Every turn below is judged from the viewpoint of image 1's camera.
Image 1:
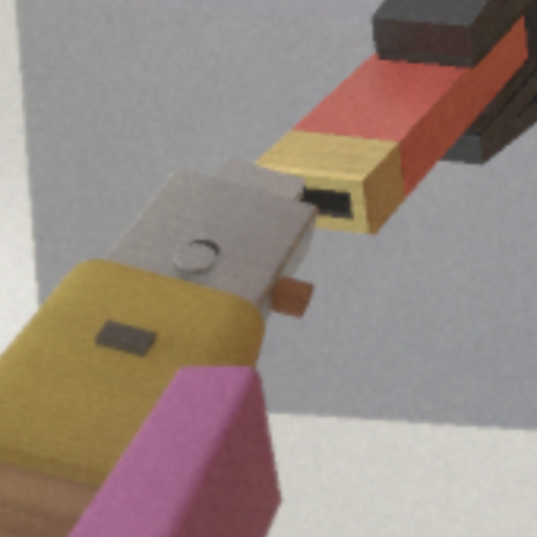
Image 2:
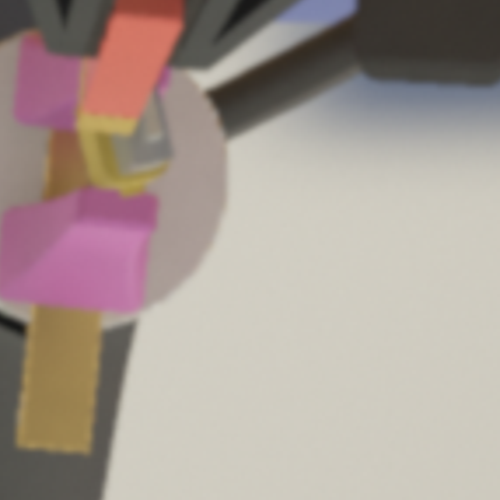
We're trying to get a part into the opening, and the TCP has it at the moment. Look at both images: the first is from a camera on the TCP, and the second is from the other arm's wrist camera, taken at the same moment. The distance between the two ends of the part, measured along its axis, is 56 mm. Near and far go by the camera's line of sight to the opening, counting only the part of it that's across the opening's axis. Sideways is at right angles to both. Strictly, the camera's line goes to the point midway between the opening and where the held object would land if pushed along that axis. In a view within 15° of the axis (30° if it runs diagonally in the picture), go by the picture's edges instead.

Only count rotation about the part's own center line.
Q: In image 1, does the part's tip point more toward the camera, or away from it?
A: Away
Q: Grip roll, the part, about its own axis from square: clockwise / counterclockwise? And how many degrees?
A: 19° clockwise
